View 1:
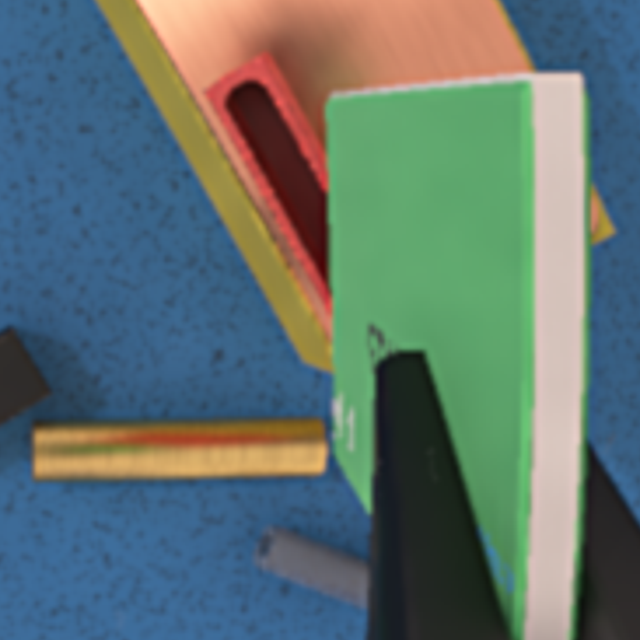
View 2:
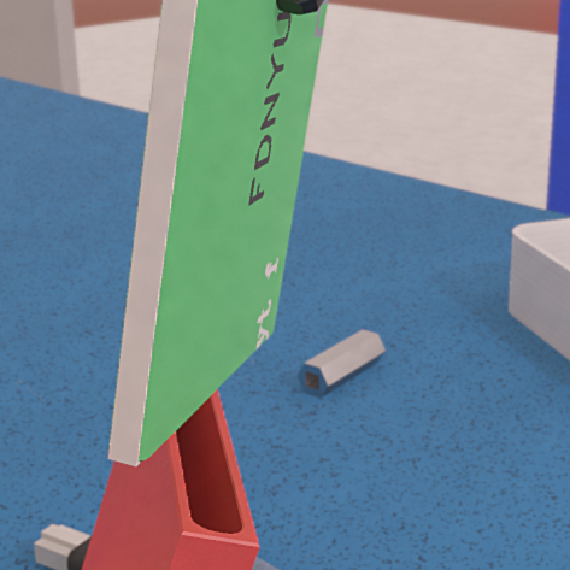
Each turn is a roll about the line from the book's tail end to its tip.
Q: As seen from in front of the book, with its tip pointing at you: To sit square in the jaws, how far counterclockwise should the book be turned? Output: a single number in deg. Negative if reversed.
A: 0
